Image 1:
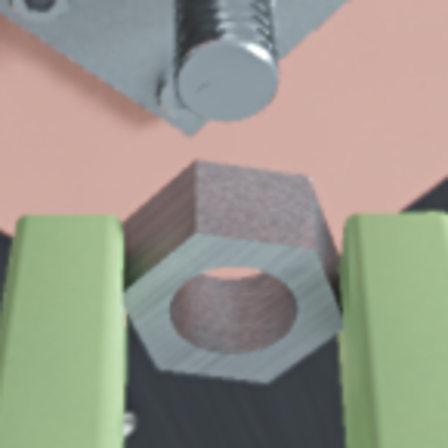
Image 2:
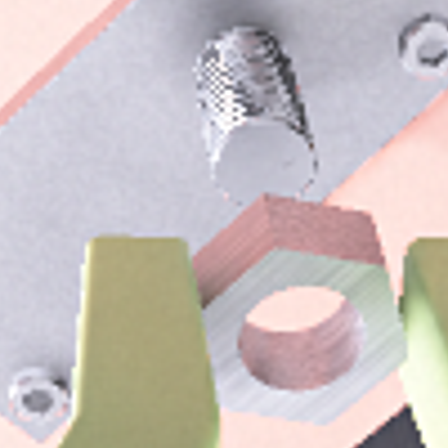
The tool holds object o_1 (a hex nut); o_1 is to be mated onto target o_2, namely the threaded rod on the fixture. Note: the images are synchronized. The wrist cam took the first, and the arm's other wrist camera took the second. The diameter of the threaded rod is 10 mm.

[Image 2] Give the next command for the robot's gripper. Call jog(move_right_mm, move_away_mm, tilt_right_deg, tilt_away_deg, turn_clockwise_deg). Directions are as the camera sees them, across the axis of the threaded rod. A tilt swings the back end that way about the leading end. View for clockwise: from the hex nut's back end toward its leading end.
jog(0.0, 0.0, 0, 0, 0)
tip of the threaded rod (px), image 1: (226,84)
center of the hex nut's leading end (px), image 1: (231,235)
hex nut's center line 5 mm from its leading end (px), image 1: (232,279)
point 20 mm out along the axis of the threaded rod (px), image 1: (231,241)
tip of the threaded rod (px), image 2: (264,166)
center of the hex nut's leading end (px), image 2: (289,281)
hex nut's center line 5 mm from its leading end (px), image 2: (296,315)
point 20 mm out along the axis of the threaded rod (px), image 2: (290,285)
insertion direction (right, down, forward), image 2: [0.00, -0.34, 0.94]
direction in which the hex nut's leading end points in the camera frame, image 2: [0.00, -0.35, 0.94]
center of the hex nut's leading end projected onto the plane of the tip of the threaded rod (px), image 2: (264,166)
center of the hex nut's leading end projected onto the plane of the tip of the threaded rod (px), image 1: (226,84)

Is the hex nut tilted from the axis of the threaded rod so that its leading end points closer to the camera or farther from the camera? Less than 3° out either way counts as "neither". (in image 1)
neither
